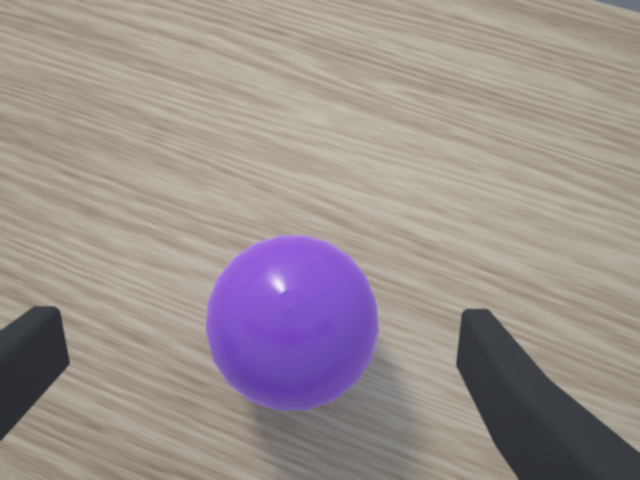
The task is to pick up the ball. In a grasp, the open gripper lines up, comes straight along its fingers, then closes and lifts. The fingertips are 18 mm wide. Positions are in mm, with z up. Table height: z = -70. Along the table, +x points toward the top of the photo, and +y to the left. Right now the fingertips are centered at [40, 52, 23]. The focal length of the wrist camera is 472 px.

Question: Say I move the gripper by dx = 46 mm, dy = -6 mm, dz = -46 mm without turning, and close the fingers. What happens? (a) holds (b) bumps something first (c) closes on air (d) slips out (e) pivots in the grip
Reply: d
